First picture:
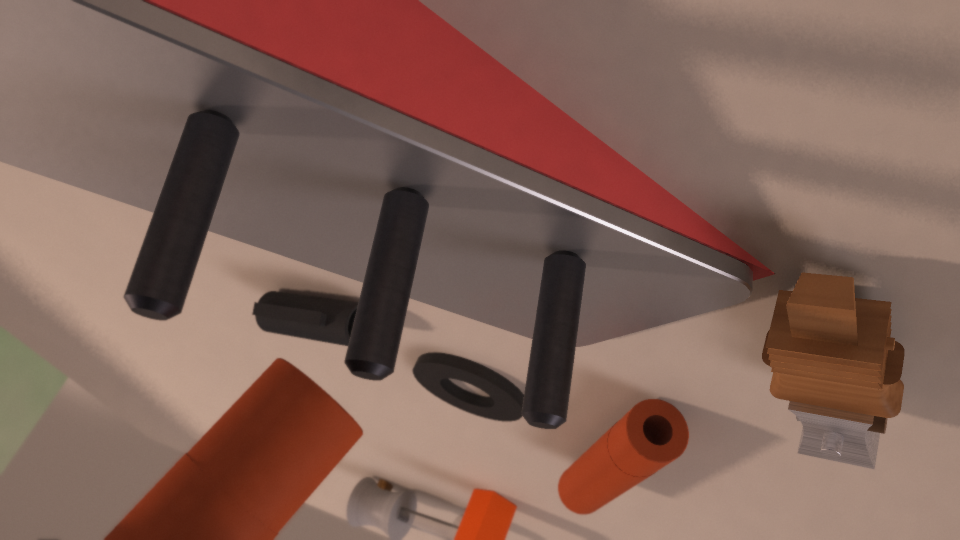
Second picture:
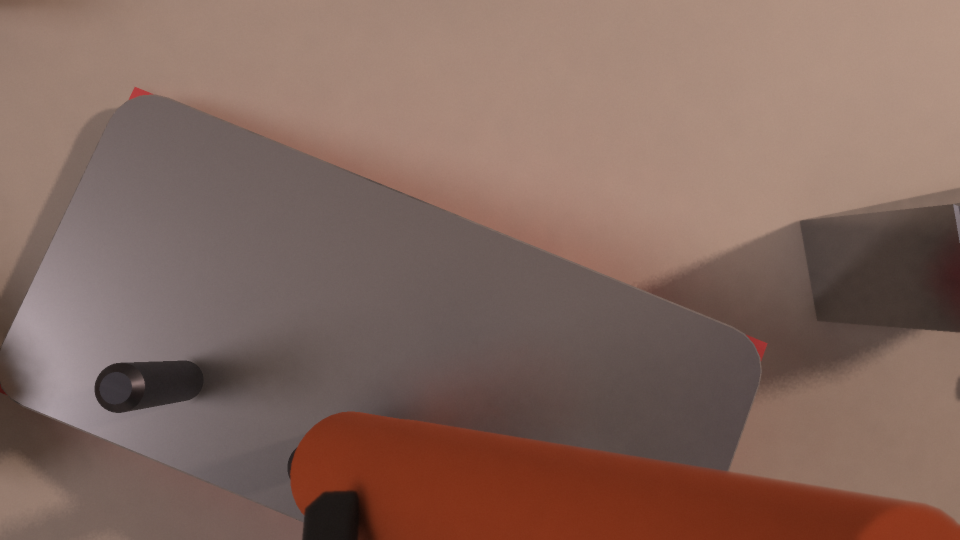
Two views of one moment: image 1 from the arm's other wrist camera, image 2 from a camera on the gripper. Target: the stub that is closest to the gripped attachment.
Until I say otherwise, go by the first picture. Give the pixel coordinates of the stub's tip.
(367, 375)
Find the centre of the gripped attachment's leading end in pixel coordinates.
(321, 395)
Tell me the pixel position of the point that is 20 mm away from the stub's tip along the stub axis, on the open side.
(338, 503)
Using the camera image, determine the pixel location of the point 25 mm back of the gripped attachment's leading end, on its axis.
(204, 524)
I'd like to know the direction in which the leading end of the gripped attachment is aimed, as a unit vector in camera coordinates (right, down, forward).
[0.62, -0.70, 0.35]
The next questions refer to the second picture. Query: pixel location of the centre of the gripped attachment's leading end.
(347, 470)
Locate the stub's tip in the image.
(310, 468)
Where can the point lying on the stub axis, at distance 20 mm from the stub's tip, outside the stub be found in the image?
(283, 490)
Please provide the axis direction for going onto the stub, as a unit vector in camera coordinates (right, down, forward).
[-0.03, 0.11, 0.99]
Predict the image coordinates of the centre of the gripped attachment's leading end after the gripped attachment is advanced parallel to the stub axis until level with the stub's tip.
(350, 466)
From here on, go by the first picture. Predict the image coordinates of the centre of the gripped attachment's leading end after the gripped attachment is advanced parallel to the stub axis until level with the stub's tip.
(327, 368)
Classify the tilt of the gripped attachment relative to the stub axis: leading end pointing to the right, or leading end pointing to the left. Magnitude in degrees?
Right, 28.9°
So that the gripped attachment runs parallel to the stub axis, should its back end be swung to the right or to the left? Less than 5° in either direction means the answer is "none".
Right
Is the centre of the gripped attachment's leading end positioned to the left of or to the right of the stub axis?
Left
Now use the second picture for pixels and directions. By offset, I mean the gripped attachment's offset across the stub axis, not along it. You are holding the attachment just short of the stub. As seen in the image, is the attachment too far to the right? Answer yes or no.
Yes
